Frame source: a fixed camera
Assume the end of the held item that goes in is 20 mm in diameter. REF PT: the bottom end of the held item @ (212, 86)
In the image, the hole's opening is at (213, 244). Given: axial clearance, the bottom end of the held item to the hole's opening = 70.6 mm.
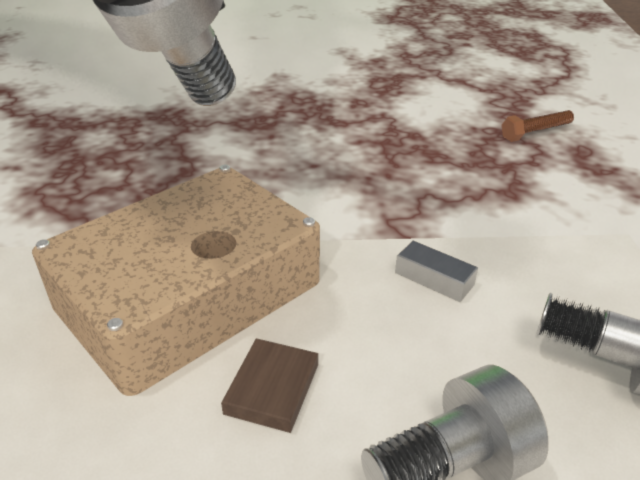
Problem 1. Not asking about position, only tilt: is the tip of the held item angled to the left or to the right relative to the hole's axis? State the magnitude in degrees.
17° right
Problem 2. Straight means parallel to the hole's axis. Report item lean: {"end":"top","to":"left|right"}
{"end":"top","to":"left"}
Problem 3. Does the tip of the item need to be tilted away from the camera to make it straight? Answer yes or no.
no
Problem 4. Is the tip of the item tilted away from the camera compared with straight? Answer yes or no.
yes
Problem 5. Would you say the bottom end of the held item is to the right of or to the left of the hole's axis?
Right
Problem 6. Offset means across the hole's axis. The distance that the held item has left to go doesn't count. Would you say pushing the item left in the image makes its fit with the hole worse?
No
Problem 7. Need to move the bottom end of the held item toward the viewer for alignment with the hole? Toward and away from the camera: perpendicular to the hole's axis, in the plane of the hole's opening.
Yes
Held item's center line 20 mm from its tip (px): (192, 50)
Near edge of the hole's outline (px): (215, 258)
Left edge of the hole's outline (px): (190, 247)
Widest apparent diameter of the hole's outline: 46 px
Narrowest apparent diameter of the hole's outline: 27 px
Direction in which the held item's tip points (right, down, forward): [0.20, 0.41, 0.89]
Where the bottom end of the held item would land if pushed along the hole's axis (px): (229, 233)
